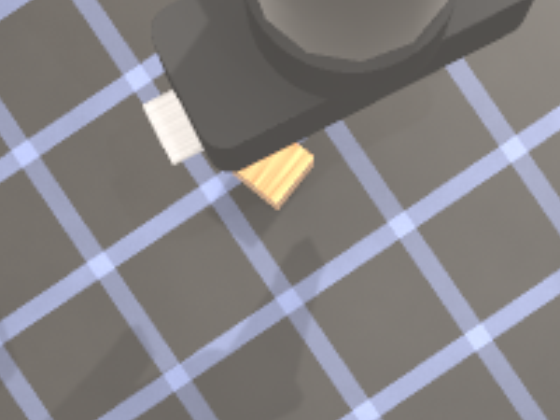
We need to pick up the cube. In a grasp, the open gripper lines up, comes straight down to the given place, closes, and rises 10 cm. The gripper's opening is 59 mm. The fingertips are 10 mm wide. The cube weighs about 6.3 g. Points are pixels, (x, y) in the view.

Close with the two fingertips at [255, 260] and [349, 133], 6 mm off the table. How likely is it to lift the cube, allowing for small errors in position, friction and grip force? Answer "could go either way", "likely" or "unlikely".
could go either way
